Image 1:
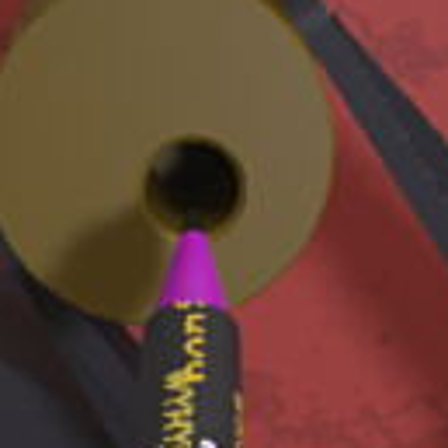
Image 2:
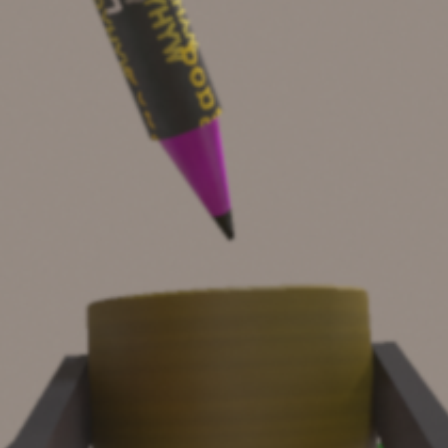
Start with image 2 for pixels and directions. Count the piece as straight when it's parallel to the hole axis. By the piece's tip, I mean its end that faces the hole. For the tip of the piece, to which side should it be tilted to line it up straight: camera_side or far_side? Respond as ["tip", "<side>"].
["tip", "camera_side"]
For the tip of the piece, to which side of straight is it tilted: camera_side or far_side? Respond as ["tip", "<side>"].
["tip", "far_side"]
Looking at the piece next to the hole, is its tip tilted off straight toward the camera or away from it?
Its tip is tilted off away from the camera.
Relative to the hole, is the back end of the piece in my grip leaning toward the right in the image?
No
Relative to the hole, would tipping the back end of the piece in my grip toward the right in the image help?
Yes
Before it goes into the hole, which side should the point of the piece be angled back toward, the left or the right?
It should be angled back toward the left.
